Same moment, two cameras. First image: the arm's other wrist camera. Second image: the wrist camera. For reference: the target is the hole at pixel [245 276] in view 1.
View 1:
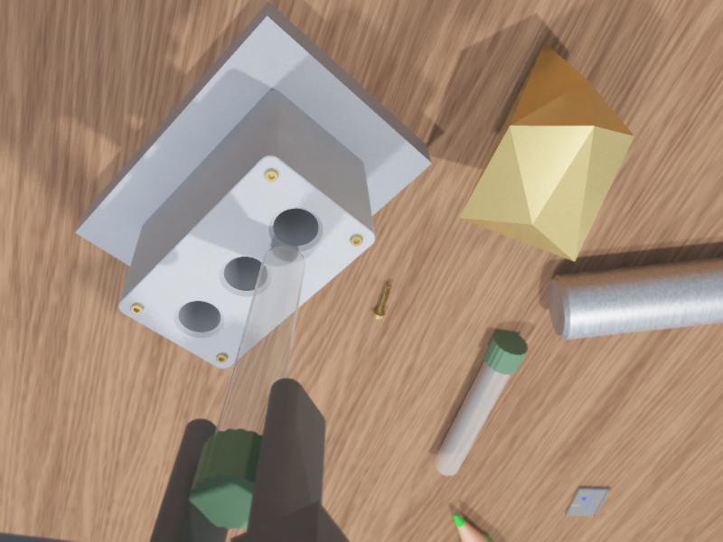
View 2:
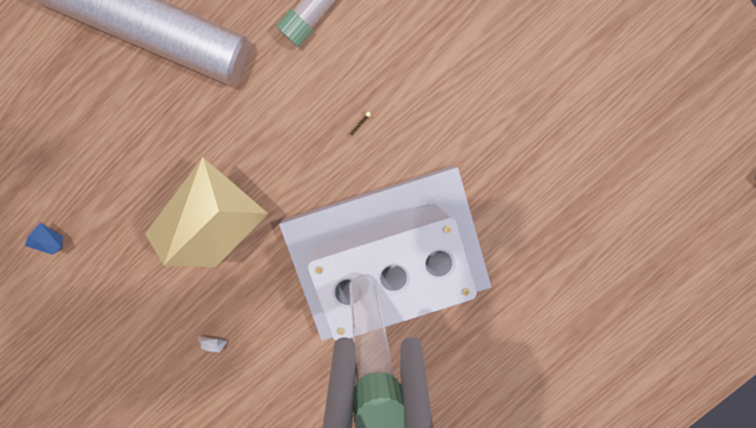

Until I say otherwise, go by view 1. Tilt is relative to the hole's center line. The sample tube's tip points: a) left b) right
b
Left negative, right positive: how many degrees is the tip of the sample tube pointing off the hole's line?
6.5°
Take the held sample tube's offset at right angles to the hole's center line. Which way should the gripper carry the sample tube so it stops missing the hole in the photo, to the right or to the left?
It should carry it to the left.
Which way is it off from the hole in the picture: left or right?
Right
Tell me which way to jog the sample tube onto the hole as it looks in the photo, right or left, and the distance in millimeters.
Left, 12.4 millimeters
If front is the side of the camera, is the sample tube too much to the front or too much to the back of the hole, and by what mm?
Too much to the front, 11.1 mm.
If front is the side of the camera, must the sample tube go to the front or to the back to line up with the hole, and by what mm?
To the back, 11.1 mm.
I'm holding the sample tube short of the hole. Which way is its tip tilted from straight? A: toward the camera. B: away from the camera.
B
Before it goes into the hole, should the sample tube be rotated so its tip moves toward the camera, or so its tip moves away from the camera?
It should be rotated so its tip moves toward the camera.
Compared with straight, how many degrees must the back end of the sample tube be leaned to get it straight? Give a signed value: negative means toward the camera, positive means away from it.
+4.0°
